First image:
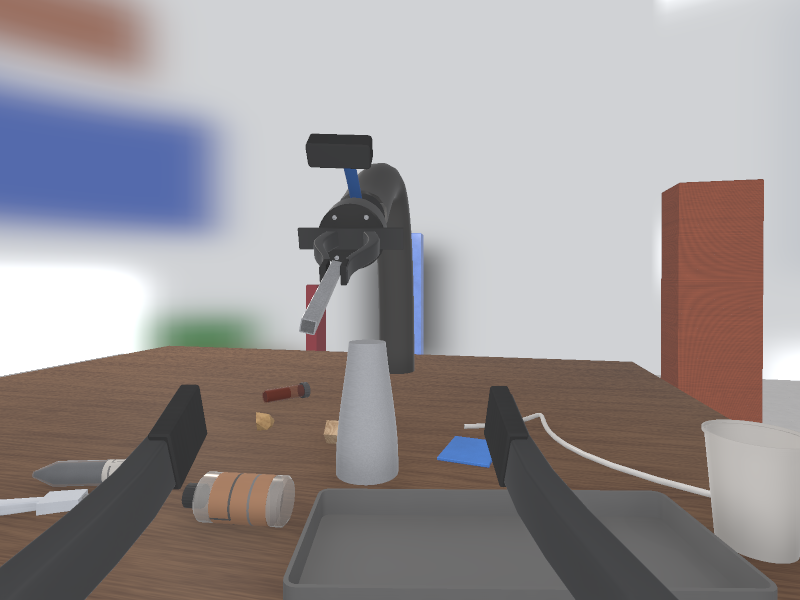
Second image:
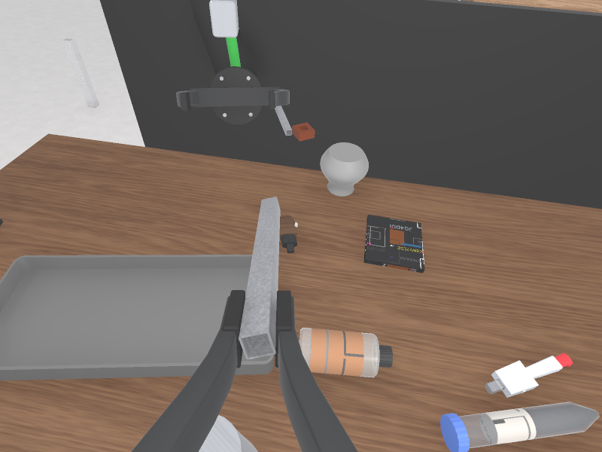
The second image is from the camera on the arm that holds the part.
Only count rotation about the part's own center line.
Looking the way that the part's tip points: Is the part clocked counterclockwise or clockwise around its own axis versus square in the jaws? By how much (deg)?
14.4° counterclockwise

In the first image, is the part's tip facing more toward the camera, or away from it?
Toward
